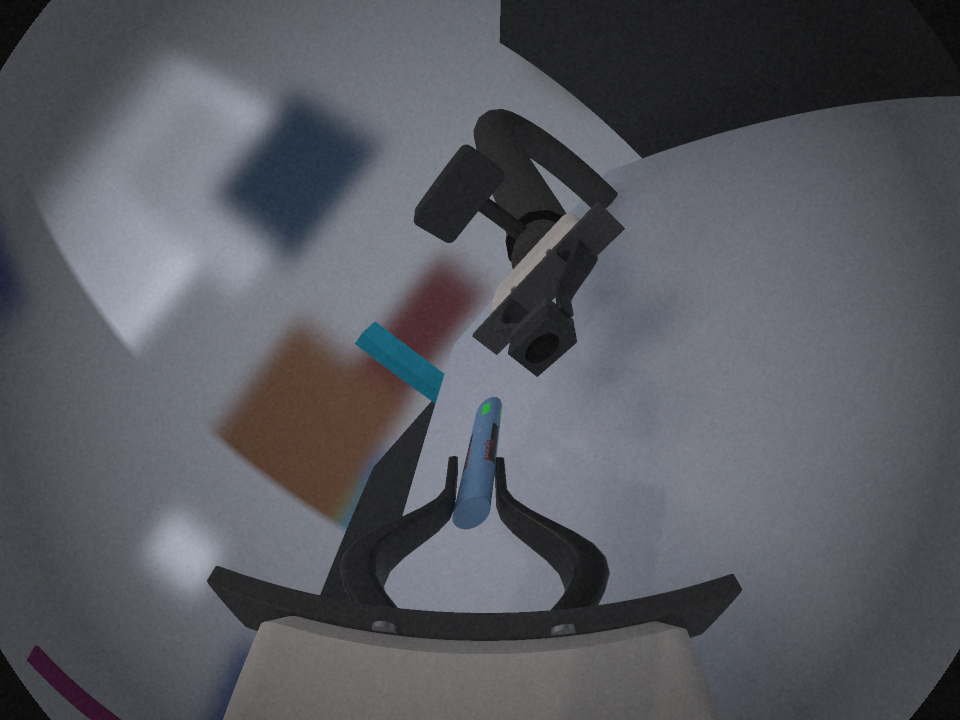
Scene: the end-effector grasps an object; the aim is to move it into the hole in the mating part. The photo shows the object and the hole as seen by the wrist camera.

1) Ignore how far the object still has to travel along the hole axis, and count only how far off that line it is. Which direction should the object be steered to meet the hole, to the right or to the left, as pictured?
It should be steered to the right.

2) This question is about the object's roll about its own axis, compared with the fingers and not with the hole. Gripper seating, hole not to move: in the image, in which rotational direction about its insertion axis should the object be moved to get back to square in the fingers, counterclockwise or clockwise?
Counterclockwise

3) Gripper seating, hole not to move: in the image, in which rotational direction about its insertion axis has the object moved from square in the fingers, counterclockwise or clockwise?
Clockwise

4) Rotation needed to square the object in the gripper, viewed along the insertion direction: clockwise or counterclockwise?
Counterclockwise

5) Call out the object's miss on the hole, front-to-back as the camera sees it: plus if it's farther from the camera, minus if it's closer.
+28.8 mm

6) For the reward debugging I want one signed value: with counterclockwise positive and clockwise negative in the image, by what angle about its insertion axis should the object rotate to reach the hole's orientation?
-12°

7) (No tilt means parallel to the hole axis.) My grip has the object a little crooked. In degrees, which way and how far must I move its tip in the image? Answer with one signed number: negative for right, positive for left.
-2°

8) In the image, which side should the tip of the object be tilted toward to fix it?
Right

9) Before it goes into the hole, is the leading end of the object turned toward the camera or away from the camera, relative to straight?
away

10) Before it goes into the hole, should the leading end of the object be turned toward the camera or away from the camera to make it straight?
toward

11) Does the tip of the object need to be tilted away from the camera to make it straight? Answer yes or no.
no
